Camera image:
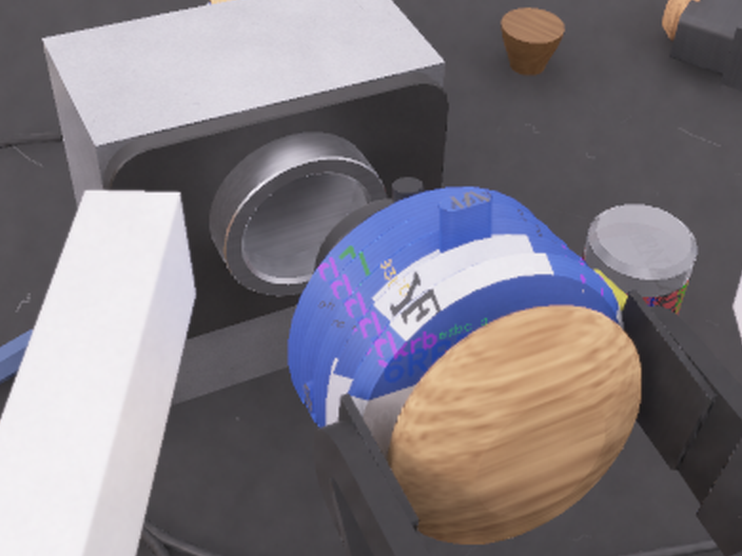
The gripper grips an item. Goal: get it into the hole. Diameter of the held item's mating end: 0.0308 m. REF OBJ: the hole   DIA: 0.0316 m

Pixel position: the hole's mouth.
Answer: (308, 230)
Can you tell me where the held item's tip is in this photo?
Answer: (379, 260)
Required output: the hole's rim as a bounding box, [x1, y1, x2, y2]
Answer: [245, 176, 368, 280]
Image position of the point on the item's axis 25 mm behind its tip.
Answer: (432, 324)
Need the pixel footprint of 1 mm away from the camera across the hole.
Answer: 2.9
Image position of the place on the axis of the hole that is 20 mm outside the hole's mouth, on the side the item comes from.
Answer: (343, 285)
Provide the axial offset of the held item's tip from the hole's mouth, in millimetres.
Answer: 32.5 mm
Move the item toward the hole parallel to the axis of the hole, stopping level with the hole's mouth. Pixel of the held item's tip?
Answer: (317, 169)
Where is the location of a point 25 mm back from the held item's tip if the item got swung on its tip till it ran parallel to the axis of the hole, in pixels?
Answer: (433, 341)
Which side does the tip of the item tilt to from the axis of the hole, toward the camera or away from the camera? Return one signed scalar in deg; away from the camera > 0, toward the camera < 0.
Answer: 10
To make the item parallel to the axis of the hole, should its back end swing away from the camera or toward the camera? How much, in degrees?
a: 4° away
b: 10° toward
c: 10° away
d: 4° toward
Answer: c
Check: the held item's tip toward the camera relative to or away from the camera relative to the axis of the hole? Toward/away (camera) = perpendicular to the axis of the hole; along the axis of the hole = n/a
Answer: Toward
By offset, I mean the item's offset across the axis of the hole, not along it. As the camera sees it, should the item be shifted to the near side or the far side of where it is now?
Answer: the far side
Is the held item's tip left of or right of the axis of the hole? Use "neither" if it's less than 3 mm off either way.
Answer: Right
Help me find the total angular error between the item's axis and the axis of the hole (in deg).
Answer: 11°
